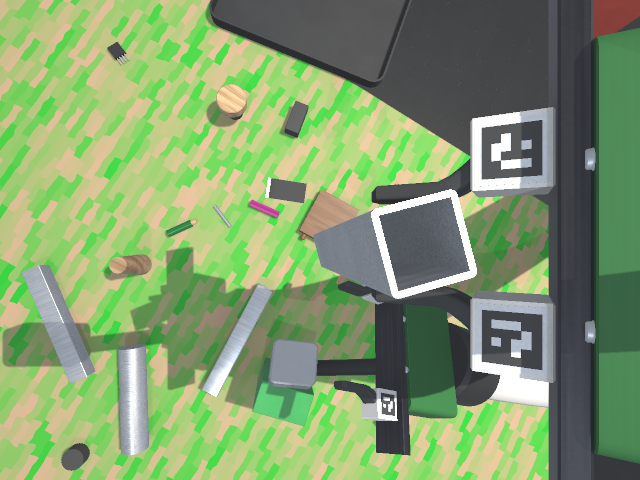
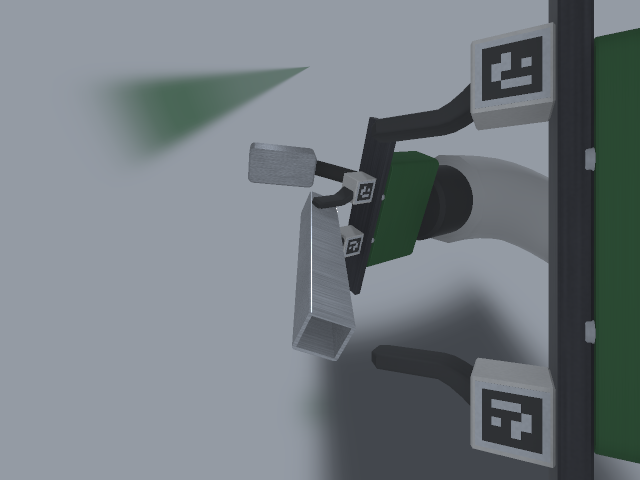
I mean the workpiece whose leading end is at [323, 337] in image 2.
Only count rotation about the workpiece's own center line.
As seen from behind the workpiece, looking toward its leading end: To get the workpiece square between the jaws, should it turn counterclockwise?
No
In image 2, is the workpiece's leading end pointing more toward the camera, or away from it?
Toward
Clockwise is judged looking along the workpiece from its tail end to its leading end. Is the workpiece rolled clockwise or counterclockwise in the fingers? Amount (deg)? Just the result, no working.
Counterclockwise, 15°
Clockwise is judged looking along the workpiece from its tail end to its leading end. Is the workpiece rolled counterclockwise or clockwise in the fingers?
Counterclockwise
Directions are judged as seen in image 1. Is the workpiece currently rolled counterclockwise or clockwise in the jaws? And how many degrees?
Counterclockwise, 15°
